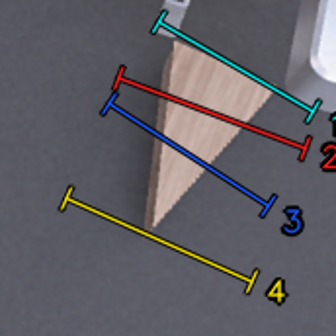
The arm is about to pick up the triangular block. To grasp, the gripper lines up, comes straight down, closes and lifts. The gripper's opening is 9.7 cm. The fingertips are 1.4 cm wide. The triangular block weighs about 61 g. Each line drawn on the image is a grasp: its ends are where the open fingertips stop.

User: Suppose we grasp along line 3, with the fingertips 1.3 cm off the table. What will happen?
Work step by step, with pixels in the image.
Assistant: Open fingertips: (109, 103) and (268, 206)
Way in: clear.
The fingers overlap it by 2.3 cm from their tips.
Width at the pads: 3.3 cm
Once gripped, the pads press on it about 15° from head-on.
Weight: about 61 g
Center of mass: (195, 125), 1.5 cm horizontally from the middle of where it's gripped
The pads can hold that.
Answer: It's held firmly, and lifts cleanly.
